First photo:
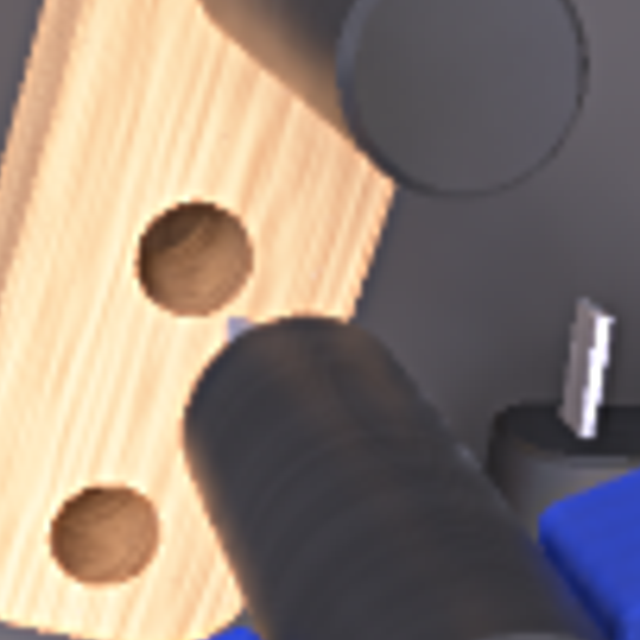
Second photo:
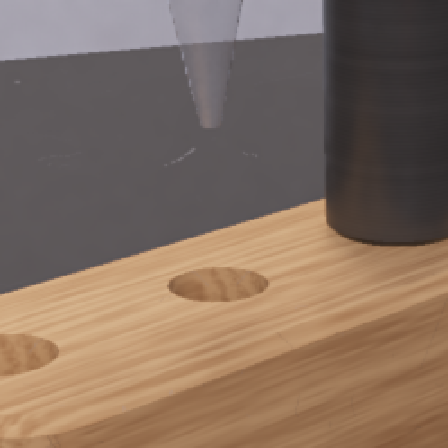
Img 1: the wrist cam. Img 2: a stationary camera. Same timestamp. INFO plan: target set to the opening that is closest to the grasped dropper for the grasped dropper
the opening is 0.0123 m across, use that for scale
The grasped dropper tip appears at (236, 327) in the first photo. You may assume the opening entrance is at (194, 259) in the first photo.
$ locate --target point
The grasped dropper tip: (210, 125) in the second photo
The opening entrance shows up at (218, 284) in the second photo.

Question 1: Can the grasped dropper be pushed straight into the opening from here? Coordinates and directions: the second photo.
Yes. It's lined up and straight, so push it straight in.
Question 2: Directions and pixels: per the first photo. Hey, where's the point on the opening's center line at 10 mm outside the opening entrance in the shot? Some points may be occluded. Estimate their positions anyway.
(215, 291)
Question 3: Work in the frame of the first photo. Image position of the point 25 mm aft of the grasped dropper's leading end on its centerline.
(303, 436)
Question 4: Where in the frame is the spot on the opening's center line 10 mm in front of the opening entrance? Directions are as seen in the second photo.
(215, 205)
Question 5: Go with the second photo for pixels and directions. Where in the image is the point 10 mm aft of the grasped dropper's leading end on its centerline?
(206, 41)
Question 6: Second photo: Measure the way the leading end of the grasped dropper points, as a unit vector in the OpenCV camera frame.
[-0.01, 0.91, 0.41]
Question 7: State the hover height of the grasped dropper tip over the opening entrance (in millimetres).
19.8
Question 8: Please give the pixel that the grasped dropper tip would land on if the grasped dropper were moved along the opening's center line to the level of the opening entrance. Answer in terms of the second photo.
(217, 284)
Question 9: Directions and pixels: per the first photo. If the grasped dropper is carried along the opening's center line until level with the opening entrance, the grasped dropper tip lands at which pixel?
(193, 260)
